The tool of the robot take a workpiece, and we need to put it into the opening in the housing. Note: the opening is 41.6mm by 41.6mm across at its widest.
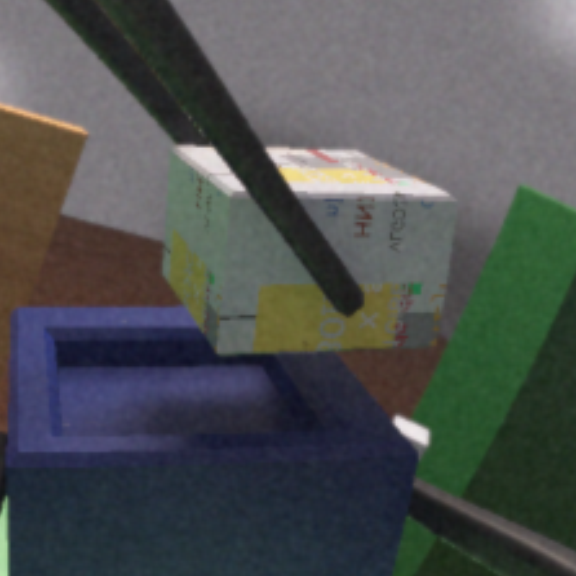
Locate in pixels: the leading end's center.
(290, 310)
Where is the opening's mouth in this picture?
(179, 373)
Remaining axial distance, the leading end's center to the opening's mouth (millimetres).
10 mm
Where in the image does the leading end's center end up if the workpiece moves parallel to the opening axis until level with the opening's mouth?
(284, 365)
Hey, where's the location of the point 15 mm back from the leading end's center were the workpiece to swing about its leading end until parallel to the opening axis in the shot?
(298, 227)
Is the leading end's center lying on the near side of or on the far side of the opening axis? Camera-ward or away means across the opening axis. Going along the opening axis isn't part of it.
far side
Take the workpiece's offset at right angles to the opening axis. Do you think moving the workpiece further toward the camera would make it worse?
No
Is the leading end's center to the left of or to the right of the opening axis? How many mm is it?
18 mm right
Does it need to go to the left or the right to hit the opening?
left
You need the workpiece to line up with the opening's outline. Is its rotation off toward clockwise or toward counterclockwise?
It's off toward counterclockwise.
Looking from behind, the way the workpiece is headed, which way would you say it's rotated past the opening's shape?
Counterclockwise.
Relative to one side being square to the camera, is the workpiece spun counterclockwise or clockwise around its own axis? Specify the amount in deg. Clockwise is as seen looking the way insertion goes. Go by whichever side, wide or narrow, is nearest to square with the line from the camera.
23 degrees counterclockwise
